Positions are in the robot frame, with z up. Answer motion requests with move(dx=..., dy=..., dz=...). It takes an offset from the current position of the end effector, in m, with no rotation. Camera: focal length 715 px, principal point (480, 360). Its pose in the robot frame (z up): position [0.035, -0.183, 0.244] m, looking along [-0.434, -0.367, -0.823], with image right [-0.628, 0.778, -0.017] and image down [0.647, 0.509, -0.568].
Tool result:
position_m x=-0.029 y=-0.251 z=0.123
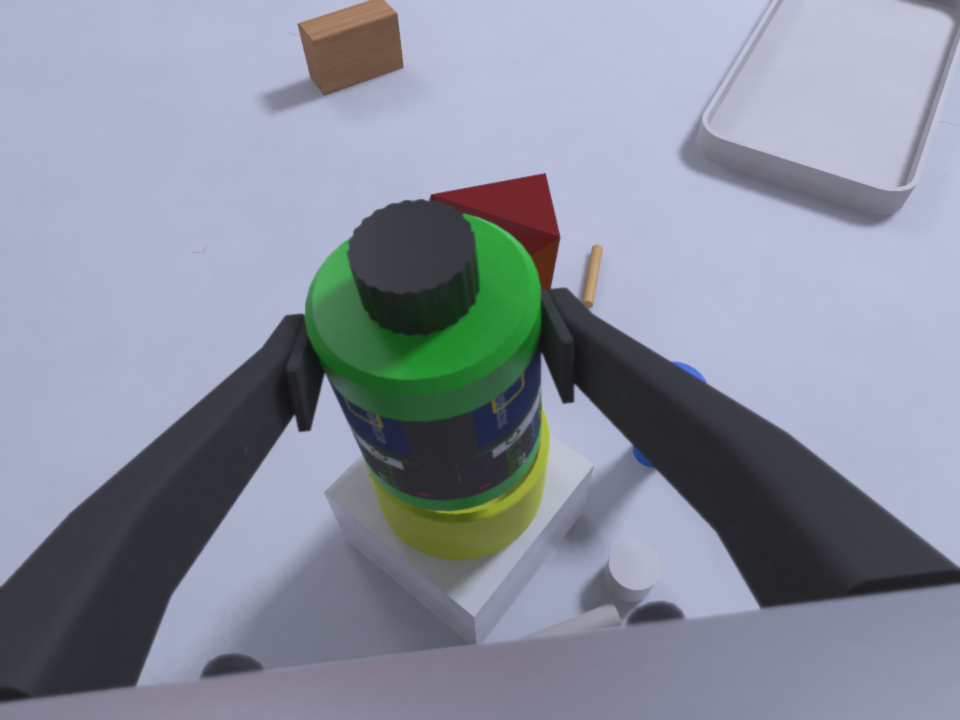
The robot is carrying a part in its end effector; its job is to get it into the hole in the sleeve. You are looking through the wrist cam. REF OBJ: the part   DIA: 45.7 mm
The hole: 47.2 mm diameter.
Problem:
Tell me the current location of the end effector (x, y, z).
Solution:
x=-0.029 y=-0.251 z=0.123
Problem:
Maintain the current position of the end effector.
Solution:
move(dx=0.000, dy=0.000, dz=0.000)
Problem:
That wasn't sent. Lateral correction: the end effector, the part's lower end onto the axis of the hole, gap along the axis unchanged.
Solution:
move(dx=-0.006, dy=-0.005, dz=0.000)
